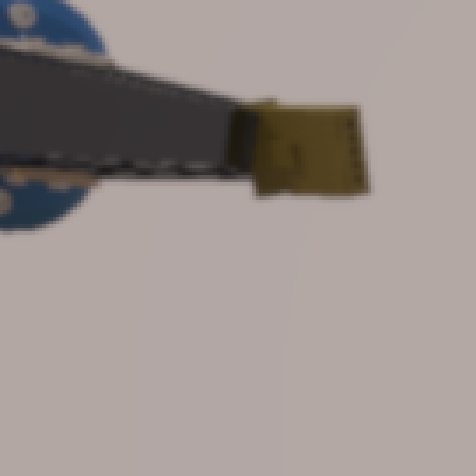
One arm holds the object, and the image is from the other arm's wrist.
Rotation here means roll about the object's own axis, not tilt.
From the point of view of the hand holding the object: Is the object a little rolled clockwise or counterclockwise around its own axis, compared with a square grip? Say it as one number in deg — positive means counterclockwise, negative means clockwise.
-17
